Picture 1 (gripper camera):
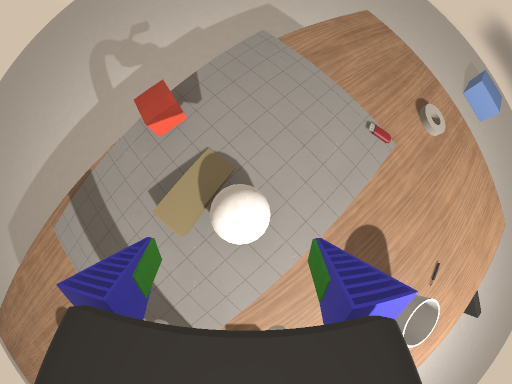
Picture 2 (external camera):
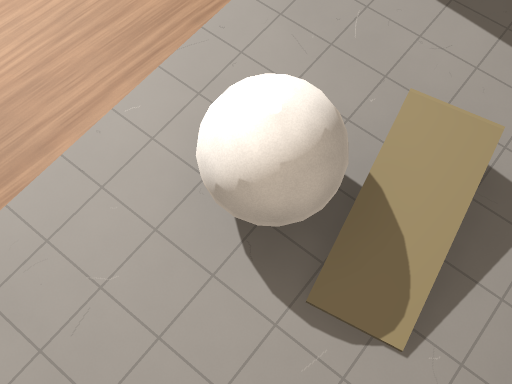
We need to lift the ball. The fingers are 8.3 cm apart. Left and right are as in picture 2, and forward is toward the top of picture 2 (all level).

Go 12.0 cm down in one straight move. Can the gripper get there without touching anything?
Yes
